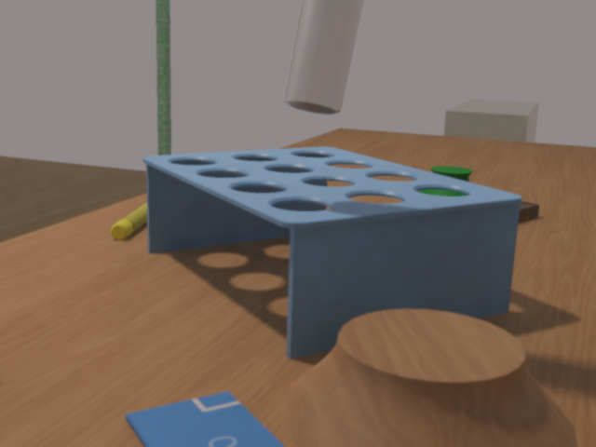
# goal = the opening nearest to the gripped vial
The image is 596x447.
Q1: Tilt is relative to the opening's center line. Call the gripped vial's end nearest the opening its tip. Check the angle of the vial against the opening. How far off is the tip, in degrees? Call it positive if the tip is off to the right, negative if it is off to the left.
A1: -9°
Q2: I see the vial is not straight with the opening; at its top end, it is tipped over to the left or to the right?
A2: It is tipped to the right.
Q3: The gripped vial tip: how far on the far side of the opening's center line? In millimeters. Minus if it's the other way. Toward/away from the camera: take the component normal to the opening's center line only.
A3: 3
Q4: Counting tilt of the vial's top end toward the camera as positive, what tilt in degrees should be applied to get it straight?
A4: -5°
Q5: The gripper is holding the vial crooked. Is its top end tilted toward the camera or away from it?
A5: toward
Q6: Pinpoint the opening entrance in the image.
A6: (301, 203)
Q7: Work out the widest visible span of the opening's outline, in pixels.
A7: 62
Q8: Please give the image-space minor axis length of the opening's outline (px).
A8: 13
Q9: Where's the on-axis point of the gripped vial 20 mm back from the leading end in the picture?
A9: (321, 58)
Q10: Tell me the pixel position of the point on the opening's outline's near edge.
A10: (301, 210)
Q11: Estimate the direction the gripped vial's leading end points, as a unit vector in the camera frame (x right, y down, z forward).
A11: [-0.19, 0.93, 0.32]
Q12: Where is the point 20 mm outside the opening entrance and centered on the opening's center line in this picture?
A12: (303, 156)
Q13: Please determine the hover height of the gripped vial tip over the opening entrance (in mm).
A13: 40
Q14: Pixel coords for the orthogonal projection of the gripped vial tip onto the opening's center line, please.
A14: (305, 108)
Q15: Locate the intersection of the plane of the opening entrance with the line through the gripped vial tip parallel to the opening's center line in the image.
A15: (308, 202)
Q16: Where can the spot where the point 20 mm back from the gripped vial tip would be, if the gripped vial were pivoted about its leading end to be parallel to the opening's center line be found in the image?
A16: (313, 57)
